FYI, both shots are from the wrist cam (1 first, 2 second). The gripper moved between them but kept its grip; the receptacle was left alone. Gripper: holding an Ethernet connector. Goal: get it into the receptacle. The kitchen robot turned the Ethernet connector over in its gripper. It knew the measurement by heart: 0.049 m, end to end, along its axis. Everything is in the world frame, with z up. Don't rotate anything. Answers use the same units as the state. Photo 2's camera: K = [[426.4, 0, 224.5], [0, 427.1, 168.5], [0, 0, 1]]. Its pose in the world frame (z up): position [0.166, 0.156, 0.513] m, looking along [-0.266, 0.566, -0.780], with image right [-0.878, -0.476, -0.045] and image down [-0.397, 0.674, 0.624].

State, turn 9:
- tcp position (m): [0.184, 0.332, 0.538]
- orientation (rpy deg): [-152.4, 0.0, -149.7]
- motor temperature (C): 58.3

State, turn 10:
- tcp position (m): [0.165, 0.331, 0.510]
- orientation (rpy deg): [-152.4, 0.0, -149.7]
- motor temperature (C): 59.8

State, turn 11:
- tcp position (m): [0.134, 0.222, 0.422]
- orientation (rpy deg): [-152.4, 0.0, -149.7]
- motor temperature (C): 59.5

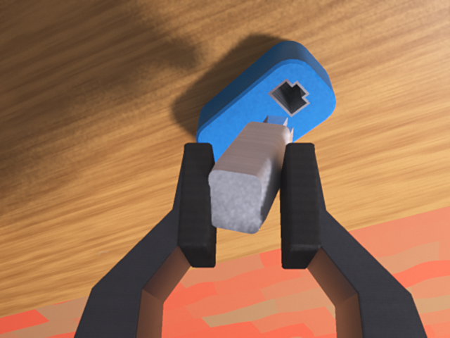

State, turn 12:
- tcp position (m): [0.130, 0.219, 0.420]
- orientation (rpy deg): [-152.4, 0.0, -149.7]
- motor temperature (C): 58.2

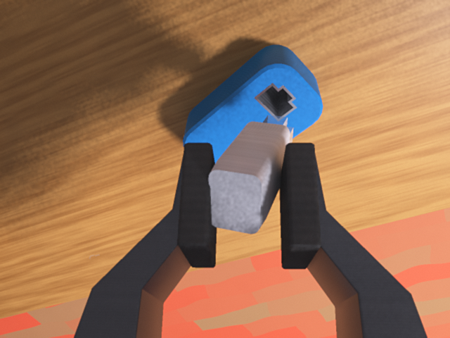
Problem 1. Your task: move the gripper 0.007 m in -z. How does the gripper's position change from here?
[0.000, 0.000, -0.007]

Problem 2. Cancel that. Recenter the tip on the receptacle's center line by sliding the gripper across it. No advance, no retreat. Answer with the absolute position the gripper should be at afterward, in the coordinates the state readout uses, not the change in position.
[0.129, 0.219, 0.420]
